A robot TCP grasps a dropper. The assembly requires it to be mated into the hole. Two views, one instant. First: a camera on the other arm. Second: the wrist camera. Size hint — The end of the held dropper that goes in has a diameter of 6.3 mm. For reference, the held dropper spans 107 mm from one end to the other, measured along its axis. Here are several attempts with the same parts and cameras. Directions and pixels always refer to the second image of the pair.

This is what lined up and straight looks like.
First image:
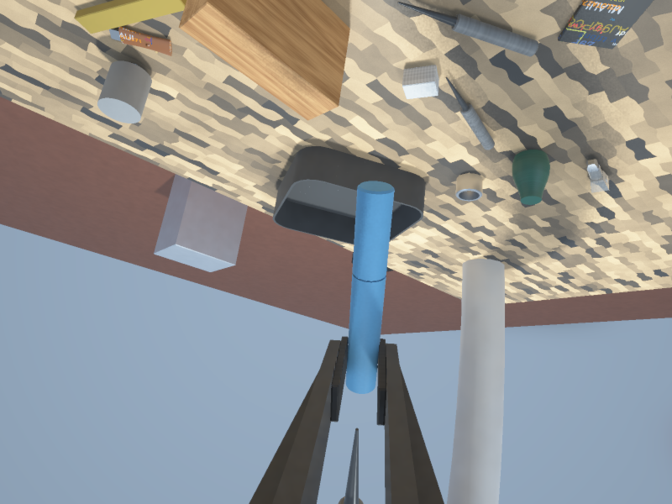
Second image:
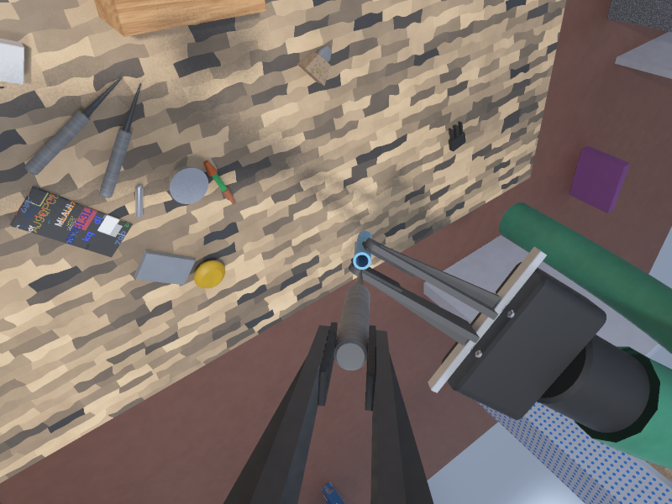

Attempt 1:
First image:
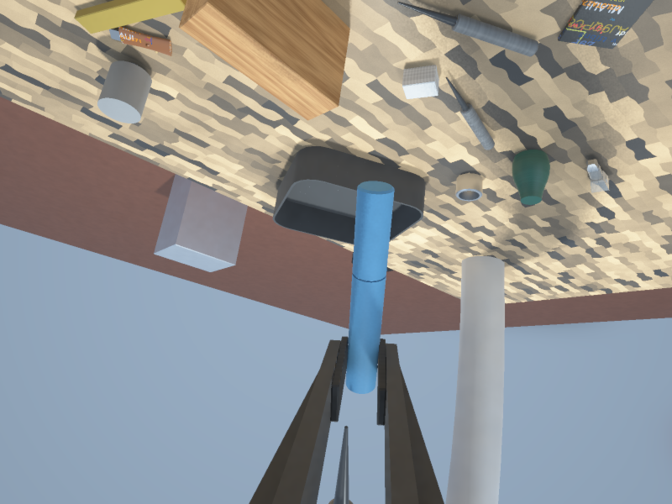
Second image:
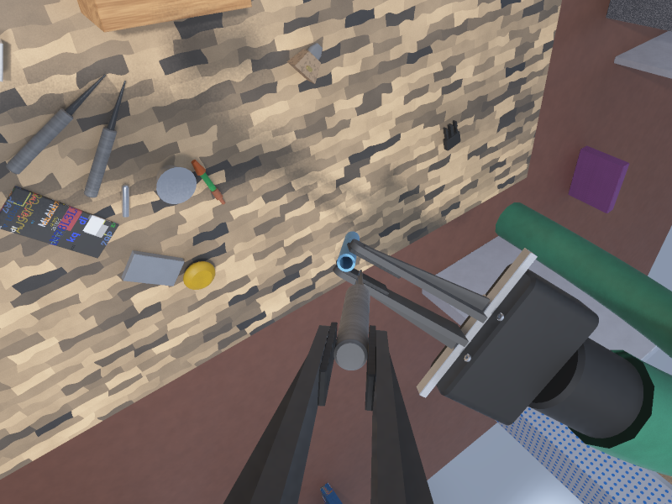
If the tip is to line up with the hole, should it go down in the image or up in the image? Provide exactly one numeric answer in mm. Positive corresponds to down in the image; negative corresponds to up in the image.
-1.0
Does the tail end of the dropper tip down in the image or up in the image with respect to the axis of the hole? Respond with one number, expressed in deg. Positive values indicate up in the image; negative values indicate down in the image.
0
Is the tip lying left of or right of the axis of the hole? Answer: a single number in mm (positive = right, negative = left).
8.8
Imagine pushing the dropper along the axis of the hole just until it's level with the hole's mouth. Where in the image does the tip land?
(361, 264)

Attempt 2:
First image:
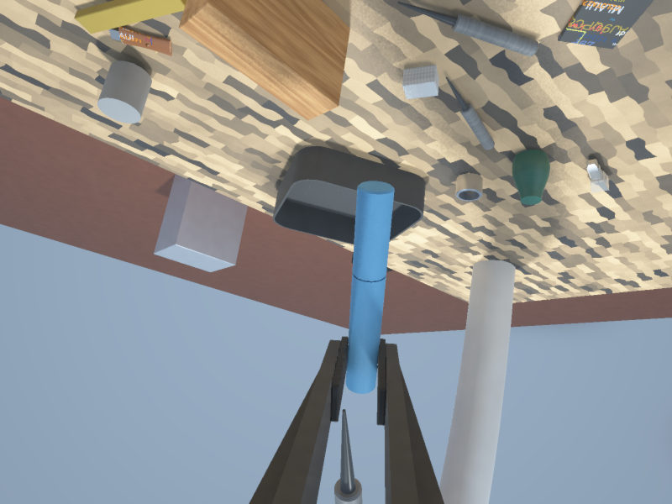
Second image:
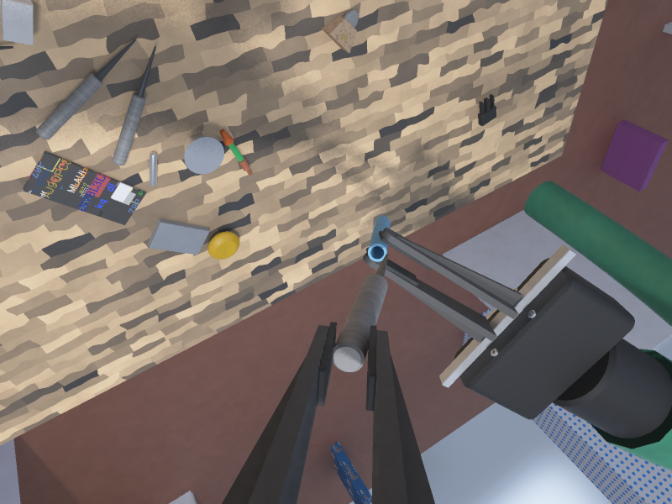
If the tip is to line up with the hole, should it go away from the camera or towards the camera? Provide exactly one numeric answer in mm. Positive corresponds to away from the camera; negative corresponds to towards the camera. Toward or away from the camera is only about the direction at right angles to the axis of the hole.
2.9
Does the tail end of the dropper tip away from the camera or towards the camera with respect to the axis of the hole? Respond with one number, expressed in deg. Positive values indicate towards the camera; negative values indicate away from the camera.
-2
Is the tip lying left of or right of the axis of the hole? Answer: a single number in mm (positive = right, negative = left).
5.5
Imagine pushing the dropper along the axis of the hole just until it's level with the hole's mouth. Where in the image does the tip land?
(387, 249)

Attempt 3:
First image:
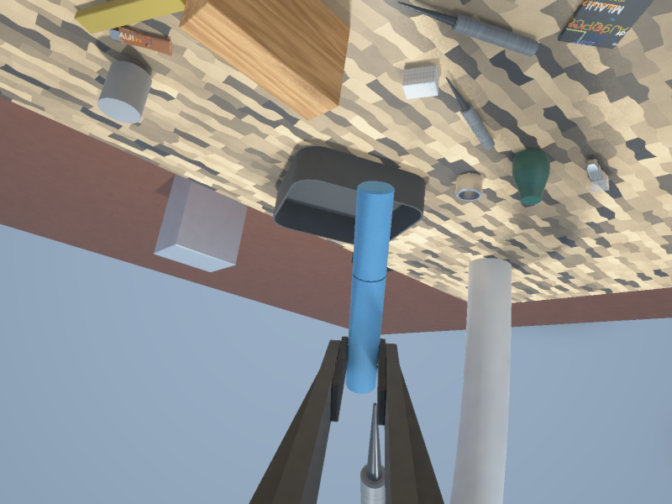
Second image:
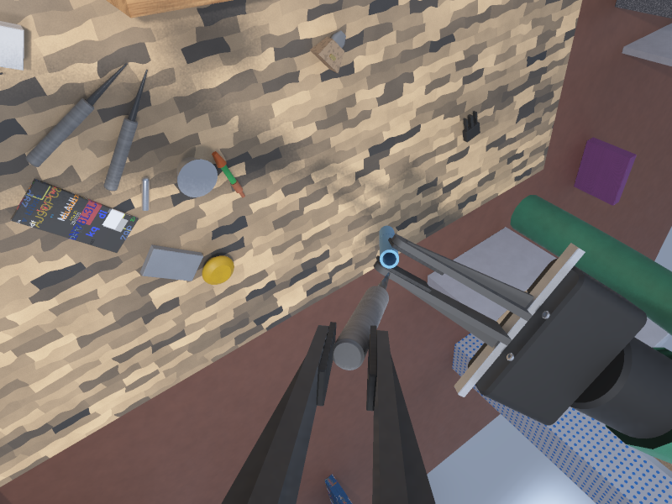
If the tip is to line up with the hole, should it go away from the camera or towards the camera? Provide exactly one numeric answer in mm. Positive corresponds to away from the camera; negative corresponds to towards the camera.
-6.3
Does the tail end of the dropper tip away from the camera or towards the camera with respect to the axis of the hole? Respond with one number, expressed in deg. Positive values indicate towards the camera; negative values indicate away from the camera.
2
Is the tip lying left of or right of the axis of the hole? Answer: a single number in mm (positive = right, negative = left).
-0.9
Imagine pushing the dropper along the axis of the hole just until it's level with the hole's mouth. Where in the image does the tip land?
(388, 270)

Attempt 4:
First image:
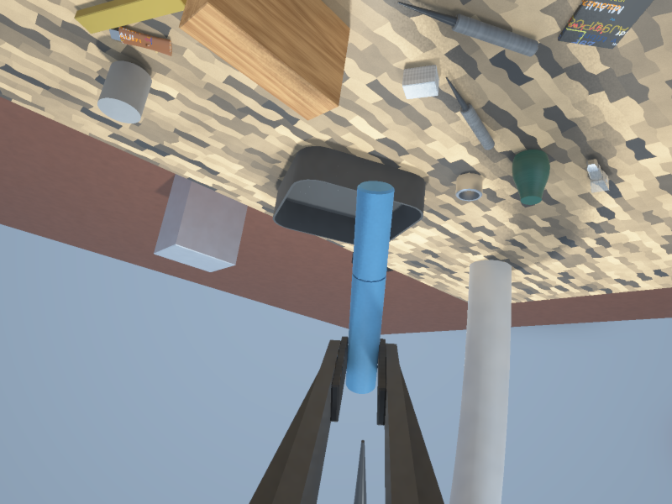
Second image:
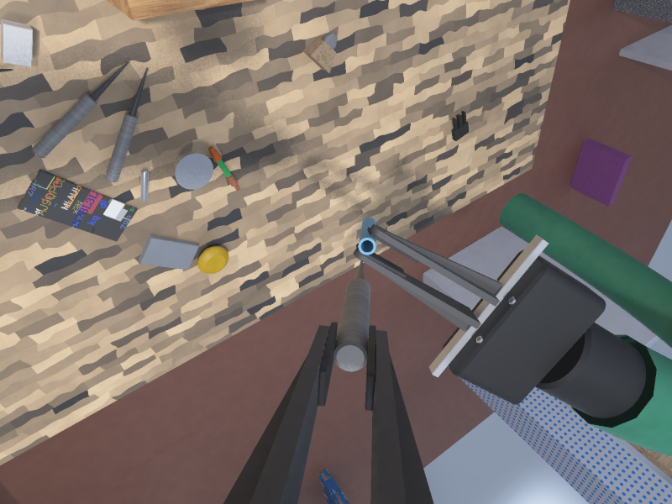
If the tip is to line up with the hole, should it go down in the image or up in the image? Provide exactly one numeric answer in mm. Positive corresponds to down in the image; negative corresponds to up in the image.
-1.5
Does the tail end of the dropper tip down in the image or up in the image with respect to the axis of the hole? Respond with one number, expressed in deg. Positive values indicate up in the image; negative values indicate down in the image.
-2
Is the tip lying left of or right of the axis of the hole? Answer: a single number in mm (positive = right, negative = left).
-2.3
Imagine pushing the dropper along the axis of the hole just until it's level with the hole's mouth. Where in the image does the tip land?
(363, 248)

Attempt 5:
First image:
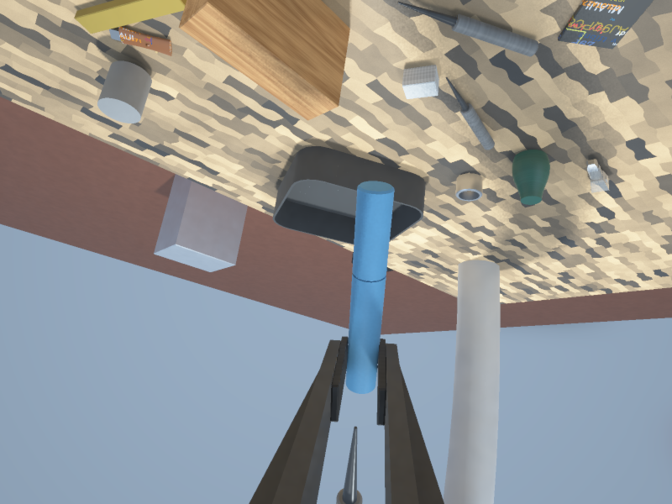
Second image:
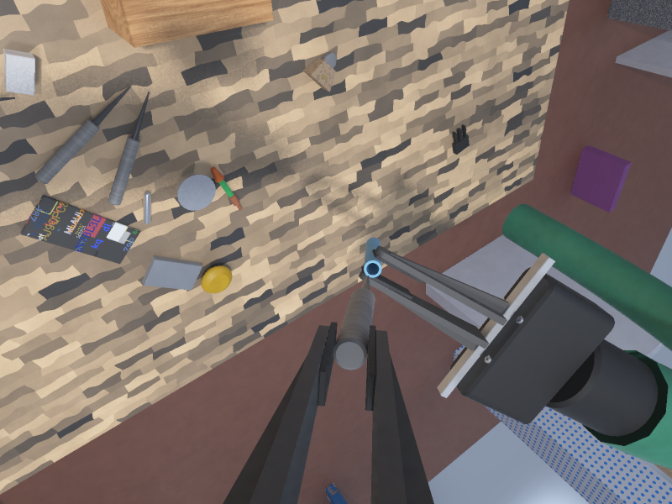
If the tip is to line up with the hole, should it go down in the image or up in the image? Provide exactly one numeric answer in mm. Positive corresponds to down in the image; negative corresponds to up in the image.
2.2
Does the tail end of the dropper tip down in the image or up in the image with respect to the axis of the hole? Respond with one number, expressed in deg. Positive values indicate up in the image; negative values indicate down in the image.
2
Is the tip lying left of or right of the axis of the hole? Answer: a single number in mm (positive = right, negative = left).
-2.4
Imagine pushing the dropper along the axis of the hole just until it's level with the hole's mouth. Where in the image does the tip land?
(368, 265)
